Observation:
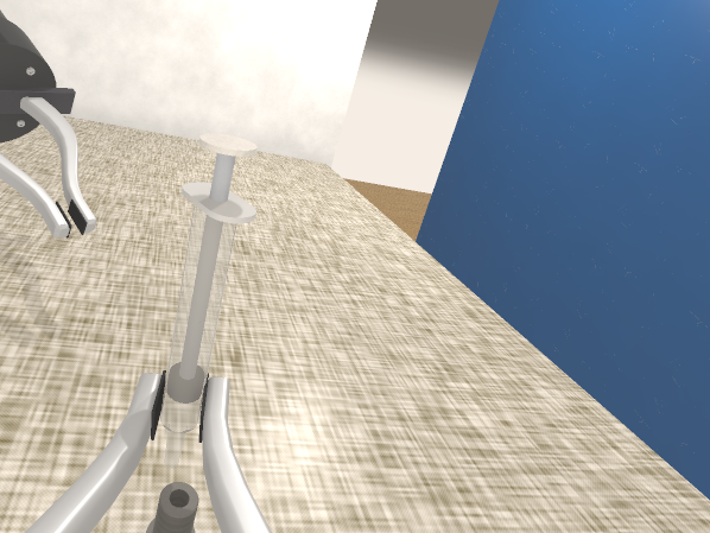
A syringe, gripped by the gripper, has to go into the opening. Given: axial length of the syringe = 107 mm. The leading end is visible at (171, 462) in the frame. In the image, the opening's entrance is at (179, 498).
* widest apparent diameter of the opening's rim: 20 px
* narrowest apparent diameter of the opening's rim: 18 px
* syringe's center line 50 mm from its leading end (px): (194, 333)
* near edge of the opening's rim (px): (177, 507)
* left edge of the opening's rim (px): (169, 496)
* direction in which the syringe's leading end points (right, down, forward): [-0.19, 0.92, 0.34]
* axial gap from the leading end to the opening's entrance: 7.8 mm
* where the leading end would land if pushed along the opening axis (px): (167, 480)
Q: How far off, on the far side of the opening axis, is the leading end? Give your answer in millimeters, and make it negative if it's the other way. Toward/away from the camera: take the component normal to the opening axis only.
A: 5.4
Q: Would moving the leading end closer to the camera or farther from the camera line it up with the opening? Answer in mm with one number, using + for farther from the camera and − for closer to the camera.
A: -5.4
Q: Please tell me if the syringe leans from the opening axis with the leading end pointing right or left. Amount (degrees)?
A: right, 1 degree
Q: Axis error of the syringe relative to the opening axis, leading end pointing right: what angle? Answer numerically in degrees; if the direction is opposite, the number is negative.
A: 1
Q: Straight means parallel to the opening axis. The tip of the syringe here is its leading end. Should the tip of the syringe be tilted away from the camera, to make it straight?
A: No
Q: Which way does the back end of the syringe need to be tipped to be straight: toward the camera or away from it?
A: The back end needs to be tipped away from the camera.
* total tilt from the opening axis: 3 degrees
